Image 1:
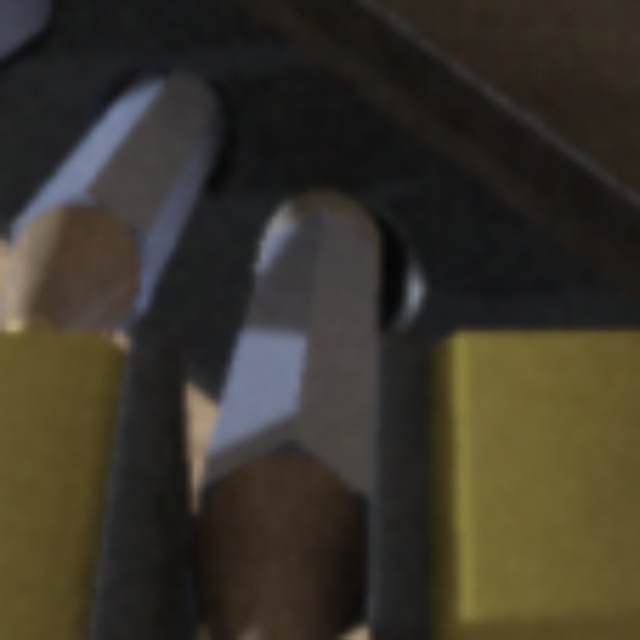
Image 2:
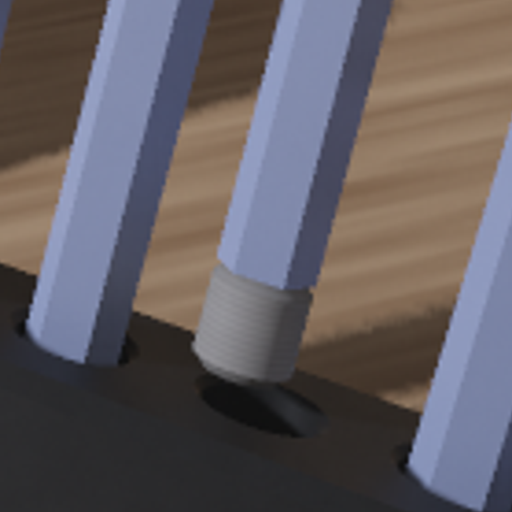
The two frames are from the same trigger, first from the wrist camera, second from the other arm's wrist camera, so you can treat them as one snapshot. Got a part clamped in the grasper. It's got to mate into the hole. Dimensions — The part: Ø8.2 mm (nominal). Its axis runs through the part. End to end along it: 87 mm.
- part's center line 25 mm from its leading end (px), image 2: (316, 79)
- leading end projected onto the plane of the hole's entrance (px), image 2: (234, 390)
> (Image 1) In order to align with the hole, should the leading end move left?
no
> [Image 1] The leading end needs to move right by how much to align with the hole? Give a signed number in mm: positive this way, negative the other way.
1.5
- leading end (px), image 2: (239, 371)
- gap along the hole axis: 1.7 mm
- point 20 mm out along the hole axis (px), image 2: (326, 174)
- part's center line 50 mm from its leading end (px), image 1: (298, 432)
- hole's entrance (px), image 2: (261, 403)
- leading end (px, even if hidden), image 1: (321, 252)
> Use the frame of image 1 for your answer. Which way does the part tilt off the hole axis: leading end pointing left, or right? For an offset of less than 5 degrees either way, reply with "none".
none
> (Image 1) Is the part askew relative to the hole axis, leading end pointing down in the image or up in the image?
down
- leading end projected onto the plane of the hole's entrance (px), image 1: (322, 247)
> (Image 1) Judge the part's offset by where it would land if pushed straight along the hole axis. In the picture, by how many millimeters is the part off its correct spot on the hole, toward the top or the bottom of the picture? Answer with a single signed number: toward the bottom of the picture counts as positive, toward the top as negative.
-2.1 mm
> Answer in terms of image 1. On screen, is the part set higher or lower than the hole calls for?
higher
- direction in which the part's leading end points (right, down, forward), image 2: [-0.21, 0.96, 0.17]
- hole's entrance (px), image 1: (343, 279)
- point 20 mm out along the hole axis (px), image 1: (336, 355)
